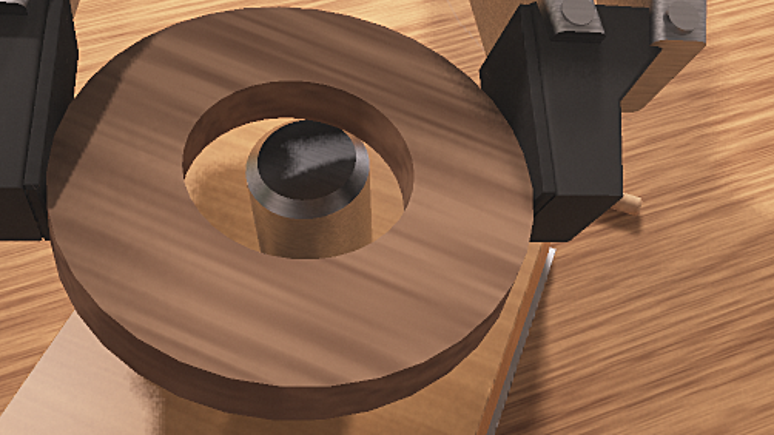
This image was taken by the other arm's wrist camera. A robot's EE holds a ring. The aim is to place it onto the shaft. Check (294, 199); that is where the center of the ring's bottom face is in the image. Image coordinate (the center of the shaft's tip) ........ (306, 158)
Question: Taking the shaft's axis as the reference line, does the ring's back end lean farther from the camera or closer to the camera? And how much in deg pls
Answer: 3° farther
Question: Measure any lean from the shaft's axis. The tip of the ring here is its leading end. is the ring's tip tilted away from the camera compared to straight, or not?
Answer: no
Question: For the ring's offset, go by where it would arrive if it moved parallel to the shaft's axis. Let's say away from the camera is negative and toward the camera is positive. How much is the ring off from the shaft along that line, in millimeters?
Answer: +20.5 mm
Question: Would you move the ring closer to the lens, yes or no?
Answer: No
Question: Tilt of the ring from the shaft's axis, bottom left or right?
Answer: left
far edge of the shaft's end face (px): (301, 120)
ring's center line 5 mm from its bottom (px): (298, 173)
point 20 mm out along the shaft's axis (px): (296, 72)
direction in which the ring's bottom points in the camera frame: [-0.18, 0.75, 0.64]
